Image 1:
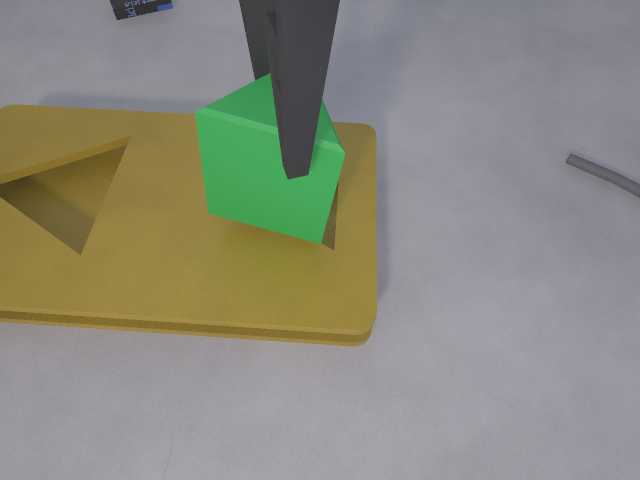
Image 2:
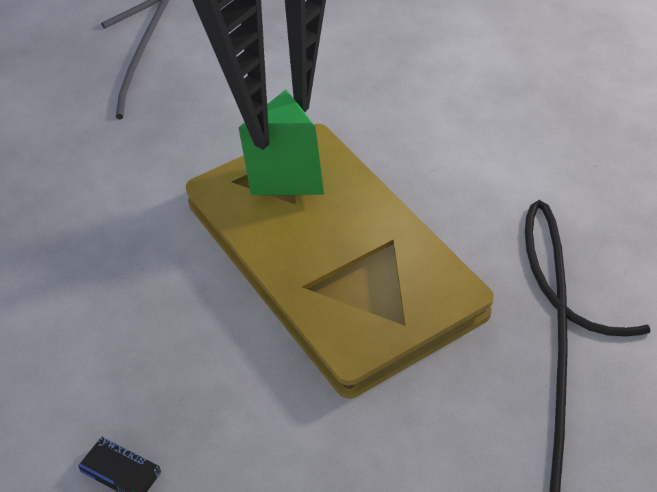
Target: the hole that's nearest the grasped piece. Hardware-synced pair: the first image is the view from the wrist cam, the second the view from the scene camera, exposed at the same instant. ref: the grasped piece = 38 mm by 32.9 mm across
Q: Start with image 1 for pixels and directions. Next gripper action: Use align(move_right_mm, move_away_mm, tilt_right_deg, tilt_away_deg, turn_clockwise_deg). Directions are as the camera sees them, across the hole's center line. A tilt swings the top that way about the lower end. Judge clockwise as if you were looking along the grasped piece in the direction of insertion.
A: align(10.9, 2.8, -7, 1, 21)
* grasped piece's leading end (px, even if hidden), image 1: x=273, y=205
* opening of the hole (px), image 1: x=305, y=201
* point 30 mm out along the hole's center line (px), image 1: x=303, y=139
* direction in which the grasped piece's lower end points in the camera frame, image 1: [-0.14, 0.53, 0.84]
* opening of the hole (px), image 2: x=273, y=179
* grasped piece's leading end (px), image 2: x=290, y=183
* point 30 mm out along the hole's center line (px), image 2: x=269, y=136
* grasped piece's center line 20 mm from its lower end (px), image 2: x=285, y=152
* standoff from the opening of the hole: 0.0031 m
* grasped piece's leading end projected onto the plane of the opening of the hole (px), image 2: x=290, y=187
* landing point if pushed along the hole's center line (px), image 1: x=274, y=210

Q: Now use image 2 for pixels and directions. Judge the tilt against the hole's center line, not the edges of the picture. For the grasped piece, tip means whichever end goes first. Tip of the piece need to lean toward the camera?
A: No

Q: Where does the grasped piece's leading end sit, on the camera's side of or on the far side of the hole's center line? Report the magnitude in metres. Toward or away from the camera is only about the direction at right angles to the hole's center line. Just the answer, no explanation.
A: 0.0068 m to the camera's side

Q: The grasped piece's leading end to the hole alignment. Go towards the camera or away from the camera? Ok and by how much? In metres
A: 0.0068 m away
